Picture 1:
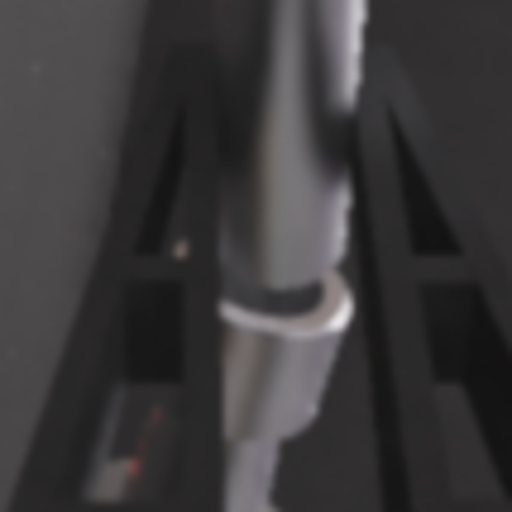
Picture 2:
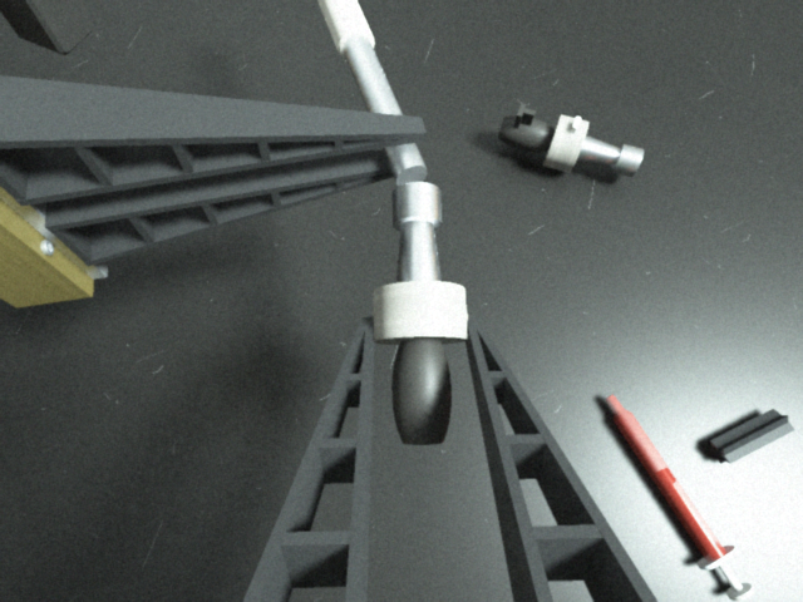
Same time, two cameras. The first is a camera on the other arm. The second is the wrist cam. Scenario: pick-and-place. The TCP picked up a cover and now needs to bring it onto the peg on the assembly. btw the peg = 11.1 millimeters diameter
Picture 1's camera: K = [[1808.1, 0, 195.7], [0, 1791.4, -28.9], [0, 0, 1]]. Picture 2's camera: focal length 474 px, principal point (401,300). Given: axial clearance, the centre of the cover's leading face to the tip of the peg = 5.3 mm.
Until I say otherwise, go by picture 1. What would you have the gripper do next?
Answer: Swing the cover's tail end 13 degrees right and 17 degrees away from the camera, pivoting on its leading end. Move the cover 1.4 mm right. Then guide it straight on.
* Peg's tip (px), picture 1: (278,238)
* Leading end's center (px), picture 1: (260,277)
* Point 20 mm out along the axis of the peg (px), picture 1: (273,376)
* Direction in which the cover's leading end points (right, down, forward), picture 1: [0.23, -0.89, -0.40]
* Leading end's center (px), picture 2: (416,192)
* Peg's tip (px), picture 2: (411,177)
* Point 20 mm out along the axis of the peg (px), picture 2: (432,225)
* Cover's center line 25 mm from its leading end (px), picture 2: (418,264)
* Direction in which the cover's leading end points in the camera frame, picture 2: [-0.02, -0.98, 0.18]
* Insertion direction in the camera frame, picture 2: [-0.32, -0.87, 0.36]
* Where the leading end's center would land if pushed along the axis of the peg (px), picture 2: (411,179)
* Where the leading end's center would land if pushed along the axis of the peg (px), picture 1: (262,239)
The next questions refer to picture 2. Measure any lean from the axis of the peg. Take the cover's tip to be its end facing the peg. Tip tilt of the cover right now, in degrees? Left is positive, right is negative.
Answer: -20°
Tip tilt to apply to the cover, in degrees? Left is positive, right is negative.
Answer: +20°
